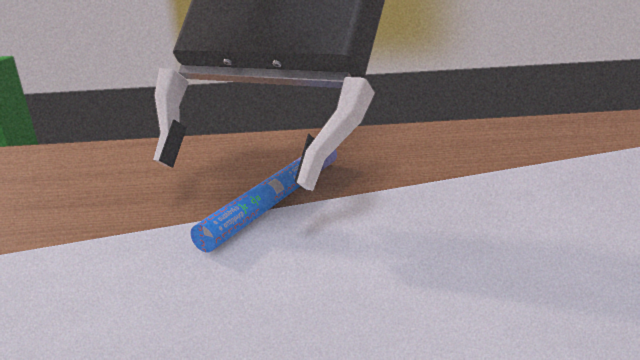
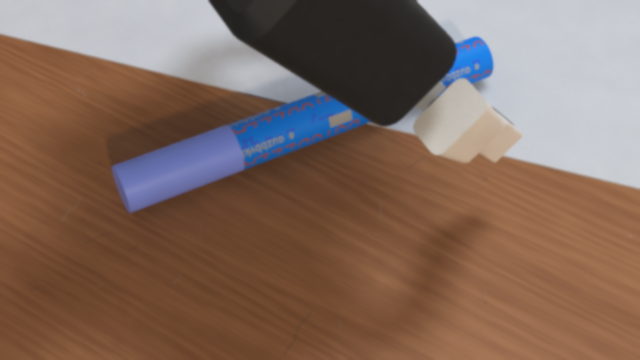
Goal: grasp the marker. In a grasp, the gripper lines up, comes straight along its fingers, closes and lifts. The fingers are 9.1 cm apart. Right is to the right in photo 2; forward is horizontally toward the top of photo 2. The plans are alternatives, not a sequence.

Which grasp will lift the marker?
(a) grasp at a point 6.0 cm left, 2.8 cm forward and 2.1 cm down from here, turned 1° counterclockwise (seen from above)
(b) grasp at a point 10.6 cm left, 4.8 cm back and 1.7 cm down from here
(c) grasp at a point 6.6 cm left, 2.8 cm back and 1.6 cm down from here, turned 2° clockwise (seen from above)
(c)

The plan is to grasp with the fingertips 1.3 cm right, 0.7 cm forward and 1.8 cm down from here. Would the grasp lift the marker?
Yes.

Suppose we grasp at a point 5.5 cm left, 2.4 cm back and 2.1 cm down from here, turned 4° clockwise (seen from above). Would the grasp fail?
No

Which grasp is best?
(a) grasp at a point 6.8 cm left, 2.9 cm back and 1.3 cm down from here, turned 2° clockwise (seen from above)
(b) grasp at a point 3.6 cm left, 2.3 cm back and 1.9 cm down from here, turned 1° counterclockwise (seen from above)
(b)

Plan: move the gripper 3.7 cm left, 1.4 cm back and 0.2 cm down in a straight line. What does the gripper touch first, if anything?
Nothing

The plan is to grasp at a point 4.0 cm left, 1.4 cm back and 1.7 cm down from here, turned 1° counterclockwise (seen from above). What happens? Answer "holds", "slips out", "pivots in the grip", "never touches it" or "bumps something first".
holds

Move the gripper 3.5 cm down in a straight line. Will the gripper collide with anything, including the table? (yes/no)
yes

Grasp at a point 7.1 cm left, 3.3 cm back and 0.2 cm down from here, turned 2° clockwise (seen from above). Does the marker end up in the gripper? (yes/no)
no

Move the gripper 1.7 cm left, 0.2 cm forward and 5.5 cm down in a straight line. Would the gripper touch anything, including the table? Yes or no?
Yes

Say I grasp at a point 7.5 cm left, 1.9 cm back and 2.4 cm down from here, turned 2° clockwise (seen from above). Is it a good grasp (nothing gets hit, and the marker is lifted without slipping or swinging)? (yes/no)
yes
